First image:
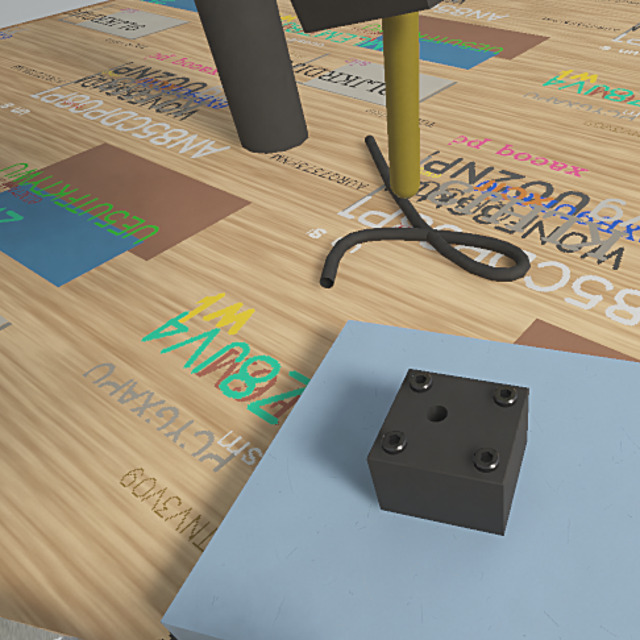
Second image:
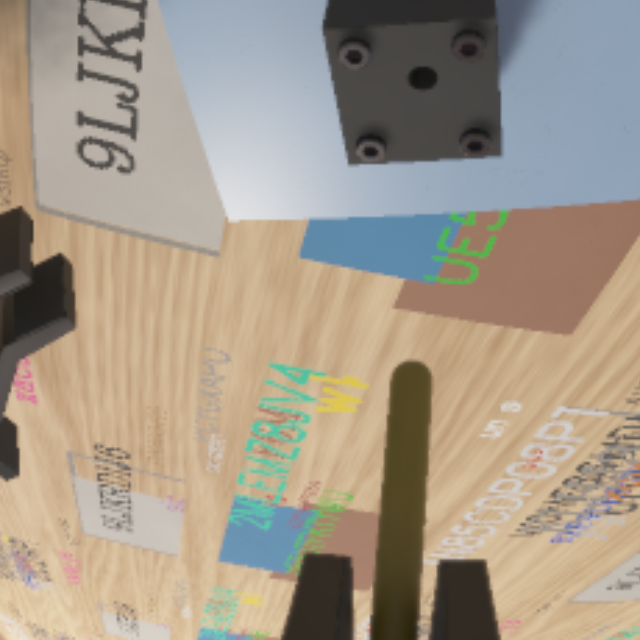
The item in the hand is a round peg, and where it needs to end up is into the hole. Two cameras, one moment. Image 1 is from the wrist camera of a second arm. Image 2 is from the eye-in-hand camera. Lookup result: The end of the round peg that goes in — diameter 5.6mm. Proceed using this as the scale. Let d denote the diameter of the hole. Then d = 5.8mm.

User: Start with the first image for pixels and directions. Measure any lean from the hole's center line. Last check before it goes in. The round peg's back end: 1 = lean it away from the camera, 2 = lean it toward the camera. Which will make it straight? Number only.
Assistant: 1
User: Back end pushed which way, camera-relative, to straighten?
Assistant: Away from the camera.
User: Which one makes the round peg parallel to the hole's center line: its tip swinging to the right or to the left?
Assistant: right
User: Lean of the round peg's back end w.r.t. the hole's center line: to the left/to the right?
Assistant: right
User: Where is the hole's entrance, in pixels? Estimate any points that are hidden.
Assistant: (436, 413)
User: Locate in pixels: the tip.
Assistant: (405, 195)
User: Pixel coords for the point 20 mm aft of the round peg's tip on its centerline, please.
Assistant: (402, 90)
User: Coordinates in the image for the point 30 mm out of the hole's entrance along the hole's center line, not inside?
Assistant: (425, 328)
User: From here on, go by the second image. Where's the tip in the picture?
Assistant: (412, 362)
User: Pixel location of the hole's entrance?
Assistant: (422, 78)
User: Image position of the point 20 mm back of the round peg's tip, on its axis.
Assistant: (403, 502)
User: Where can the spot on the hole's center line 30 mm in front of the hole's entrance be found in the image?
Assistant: (420, 189)
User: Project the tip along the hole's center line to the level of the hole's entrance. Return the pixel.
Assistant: (420, 75)
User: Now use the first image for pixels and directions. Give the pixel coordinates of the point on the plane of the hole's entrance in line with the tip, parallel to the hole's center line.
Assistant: (434, 414)
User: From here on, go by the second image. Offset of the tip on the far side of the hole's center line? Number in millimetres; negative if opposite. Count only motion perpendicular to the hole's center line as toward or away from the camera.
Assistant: -1
